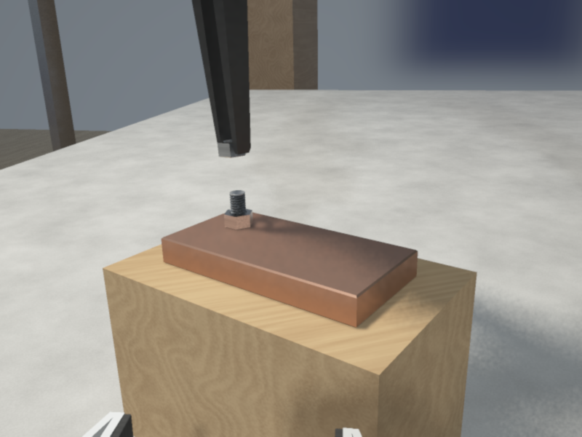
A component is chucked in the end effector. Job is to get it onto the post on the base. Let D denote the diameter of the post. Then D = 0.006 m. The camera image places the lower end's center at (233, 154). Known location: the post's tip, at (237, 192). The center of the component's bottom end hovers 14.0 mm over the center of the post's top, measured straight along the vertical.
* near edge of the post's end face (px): (237, 194)
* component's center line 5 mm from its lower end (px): (232, 141)
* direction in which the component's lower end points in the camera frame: [0.07, 0.95, 0.30]
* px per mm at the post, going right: 2.7
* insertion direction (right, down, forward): [0.02, 0.95, 0.33]
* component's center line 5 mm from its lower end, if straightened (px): (232, 141)
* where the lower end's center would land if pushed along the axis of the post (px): (235, 192)

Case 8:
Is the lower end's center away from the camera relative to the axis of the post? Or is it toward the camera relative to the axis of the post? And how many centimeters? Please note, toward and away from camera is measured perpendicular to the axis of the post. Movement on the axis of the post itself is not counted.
0.01 cm toward

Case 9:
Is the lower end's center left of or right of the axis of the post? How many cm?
0.06 cm left

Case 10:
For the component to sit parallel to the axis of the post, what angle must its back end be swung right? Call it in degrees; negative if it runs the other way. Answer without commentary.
3
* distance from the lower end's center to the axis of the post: 0.06 cm
